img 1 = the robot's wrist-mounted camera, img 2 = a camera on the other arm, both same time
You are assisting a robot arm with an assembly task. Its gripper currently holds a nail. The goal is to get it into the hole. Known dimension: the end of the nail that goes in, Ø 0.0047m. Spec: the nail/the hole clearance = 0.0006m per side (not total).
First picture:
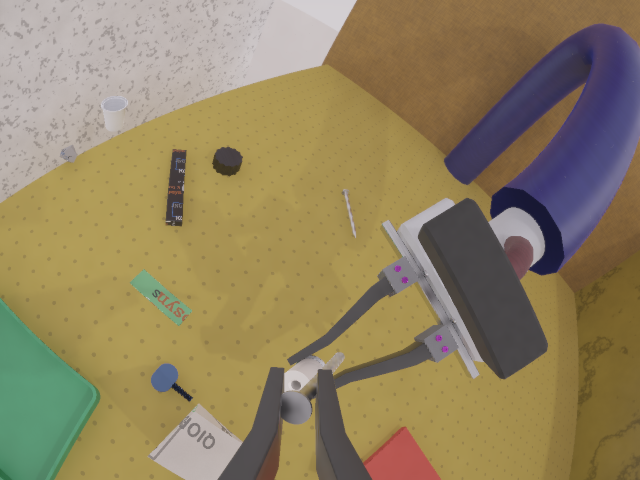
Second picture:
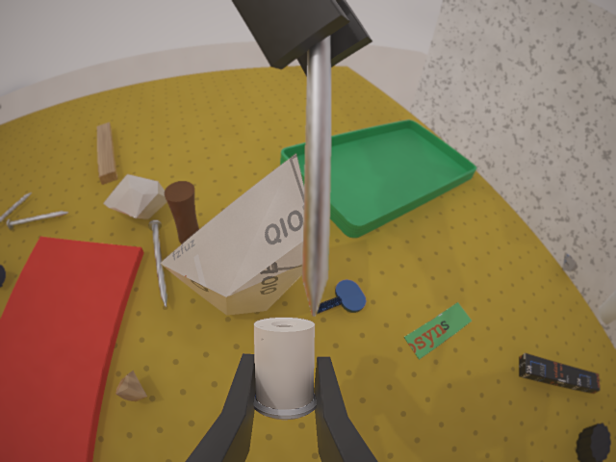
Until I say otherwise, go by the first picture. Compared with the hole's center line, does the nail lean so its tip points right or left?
left
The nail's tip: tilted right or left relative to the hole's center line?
left
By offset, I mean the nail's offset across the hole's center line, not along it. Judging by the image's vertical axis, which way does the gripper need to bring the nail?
Down
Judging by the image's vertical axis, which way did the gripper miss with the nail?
Up
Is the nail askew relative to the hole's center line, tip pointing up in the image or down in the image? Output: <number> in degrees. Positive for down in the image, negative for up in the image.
2
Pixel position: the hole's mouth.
(295, 385)
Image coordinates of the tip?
(342, 353)
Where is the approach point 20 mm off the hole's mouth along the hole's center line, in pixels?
(280, 399)
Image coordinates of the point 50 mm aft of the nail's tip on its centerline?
(313, 386)
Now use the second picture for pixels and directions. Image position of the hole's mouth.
(284, 324)
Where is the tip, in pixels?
(313, 315)
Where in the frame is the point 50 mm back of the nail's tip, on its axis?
(319, 59)
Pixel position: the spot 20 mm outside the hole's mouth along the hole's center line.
(284, 259)
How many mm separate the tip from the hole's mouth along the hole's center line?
11 mm
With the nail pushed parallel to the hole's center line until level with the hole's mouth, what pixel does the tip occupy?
(313, 369)
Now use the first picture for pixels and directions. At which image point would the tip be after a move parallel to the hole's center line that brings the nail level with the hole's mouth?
(347, 347)
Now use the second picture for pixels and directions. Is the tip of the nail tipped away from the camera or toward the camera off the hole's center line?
away
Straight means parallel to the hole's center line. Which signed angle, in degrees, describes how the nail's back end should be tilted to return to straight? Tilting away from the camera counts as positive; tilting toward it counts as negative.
+3°
